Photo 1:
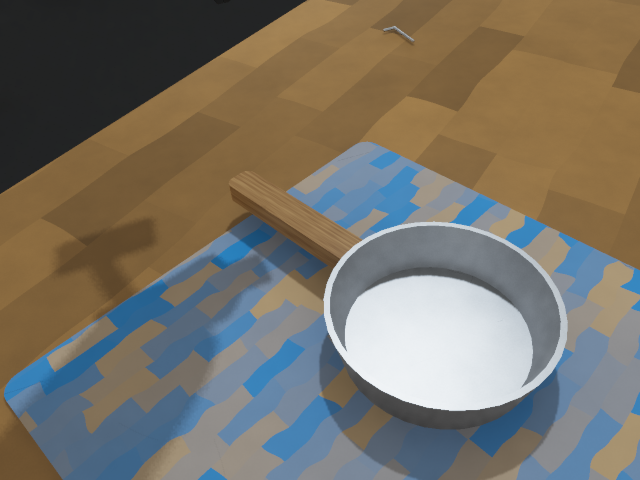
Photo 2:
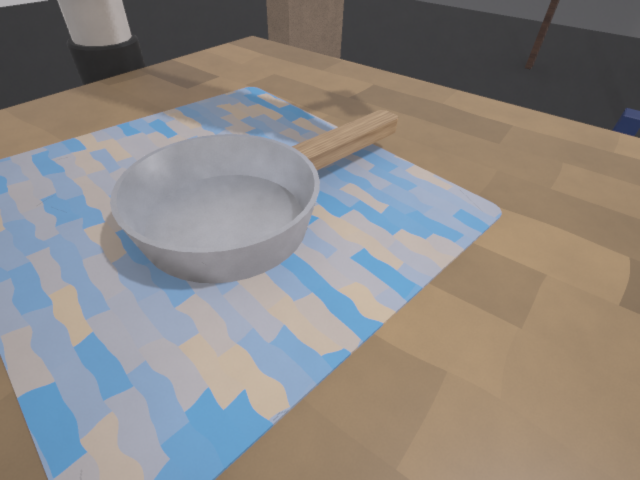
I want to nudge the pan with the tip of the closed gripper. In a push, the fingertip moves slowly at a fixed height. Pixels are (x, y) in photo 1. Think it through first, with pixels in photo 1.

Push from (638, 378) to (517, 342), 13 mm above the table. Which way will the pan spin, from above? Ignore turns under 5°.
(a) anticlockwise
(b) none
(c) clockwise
Center of mass: (423, 317)
The line of the push goes through the center of mass.
That leaves almost no lever to turn it.
Answer: b
